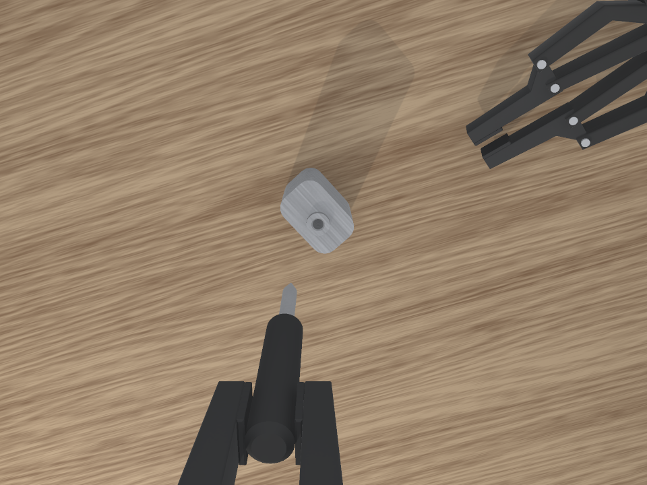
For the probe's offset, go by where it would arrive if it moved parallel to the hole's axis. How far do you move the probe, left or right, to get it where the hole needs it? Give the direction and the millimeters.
11.2 mm right

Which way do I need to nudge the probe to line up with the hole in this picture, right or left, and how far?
Right, 11.2 mm

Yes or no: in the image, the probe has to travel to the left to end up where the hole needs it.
No

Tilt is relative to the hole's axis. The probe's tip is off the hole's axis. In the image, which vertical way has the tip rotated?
Up

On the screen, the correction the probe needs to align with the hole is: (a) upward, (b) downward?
(a) upward
